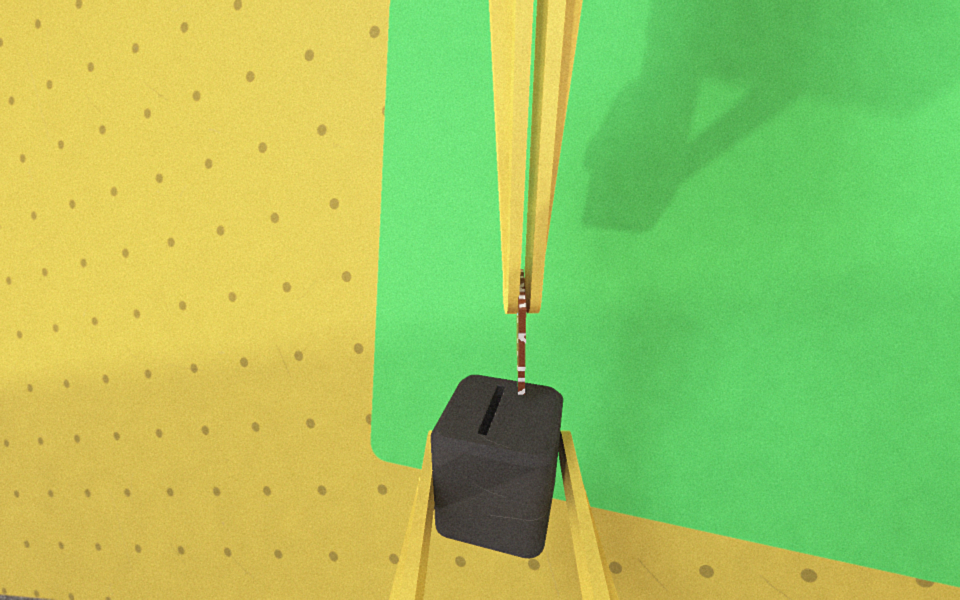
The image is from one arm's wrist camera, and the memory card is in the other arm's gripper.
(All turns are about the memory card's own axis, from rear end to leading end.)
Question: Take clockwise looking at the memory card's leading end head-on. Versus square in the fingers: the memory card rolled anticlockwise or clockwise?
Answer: anticlockwise
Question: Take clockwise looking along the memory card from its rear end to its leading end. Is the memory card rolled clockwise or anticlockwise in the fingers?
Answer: clockwise
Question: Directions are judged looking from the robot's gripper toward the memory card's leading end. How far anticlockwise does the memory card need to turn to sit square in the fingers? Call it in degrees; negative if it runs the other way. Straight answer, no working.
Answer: 6.5
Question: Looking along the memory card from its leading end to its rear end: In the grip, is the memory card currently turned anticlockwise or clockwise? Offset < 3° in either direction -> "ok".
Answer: anticlockwise
